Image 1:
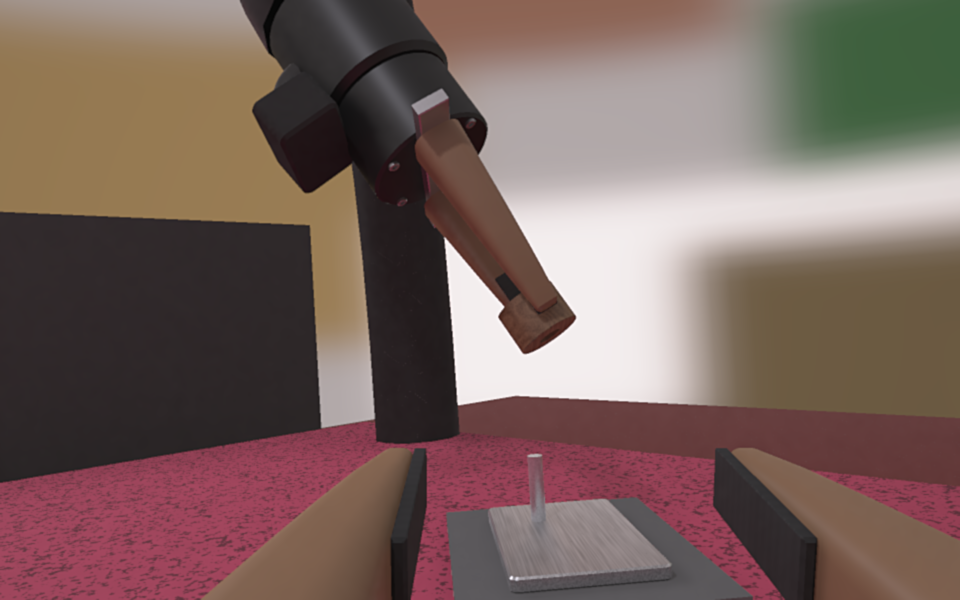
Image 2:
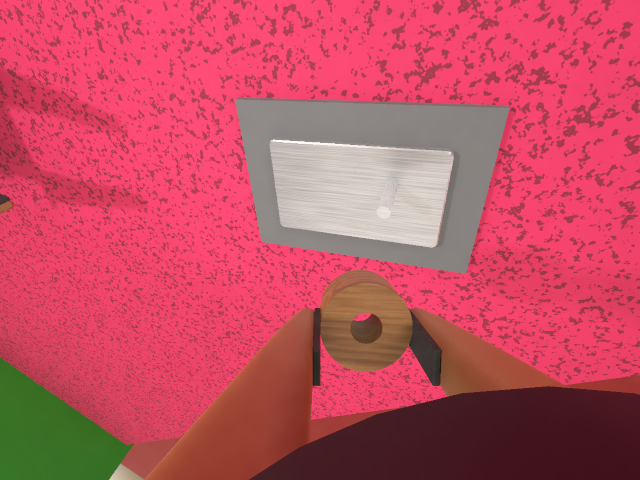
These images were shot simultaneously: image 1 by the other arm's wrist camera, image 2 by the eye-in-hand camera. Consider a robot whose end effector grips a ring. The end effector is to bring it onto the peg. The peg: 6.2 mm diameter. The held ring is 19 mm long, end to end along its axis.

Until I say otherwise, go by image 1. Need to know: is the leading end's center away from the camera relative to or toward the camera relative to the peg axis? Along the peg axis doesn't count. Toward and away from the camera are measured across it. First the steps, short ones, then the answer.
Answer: Image 1: leading end at [549, 335], peg at [534, 455]
Image 2: leading end at [359, 307], peg at [383, 212]
Let g be the gap along the axis, d the offset away from image 1's camera, and s the offset to the right in image 1
s ≈ 9.6 mm
In image 1 it looks 49.3 mm out along the axis: 0.98 g + 0.19 d = 49.3
In image 2 it looks 2.2 mm across the axis (right is positive): 1.0 d + 0.06 s = 2.2
Solving: g = 50.0 mm, d = 1.6 mm
Final answer: Away

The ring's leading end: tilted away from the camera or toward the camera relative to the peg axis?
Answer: Toward

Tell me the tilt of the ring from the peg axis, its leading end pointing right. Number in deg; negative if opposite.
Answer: 31

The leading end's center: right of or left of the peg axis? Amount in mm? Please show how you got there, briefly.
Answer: Leading end at [549, 335], peg at [534, 455]
Gap along the axis ≈ 49.8 mm
Pushed straight on, it lands at [557, 453]
Its miss has a component of 22.8 px right
Scale that way ≈ 2.38 px/mm
Offset = 22.8 / 2.38 = 9.6 mm
Final answer: Right, 9.6 mm

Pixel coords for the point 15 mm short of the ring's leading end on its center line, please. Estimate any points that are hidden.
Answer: [530, 307]

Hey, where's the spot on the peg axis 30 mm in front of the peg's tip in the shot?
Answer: [530, 384]

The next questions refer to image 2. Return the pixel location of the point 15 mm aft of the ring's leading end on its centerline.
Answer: [364, 323]

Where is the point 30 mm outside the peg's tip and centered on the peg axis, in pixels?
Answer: [370, 252]

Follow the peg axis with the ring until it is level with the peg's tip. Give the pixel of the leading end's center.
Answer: [382, 230]
